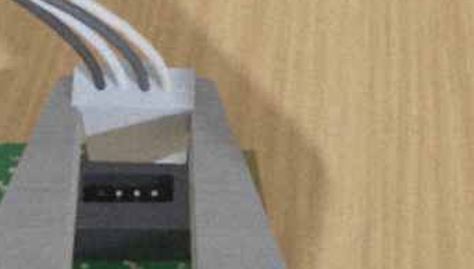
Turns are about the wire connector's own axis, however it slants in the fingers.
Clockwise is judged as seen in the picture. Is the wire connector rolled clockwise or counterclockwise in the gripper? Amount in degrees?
clockwise, 1.9°
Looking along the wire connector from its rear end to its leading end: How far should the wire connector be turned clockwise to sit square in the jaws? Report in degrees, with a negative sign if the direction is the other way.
-1.9
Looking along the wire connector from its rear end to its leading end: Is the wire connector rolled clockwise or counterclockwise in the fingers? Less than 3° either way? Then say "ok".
ok
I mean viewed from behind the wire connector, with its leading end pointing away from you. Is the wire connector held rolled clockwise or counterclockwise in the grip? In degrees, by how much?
clockwise, 1.9°
